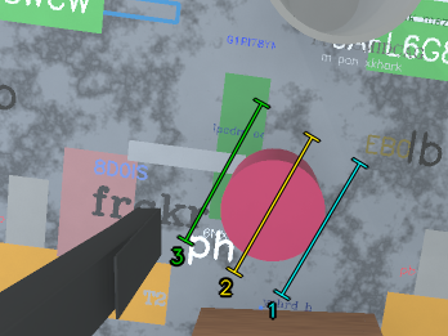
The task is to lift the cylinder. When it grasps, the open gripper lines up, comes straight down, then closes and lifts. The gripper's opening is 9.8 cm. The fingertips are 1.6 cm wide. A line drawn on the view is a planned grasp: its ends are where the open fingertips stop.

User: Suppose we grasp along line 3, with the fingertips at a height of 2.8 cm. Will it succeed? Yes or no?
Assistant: No
